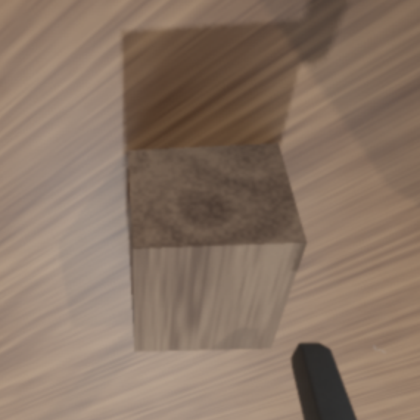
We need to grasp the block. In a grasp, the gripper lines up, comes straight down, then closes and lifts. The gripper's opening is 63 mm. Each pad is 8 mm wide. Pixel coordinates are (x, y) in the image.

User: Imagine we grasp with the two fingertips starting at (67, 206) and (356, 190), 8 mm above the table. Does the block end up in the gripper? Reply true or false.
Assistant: true
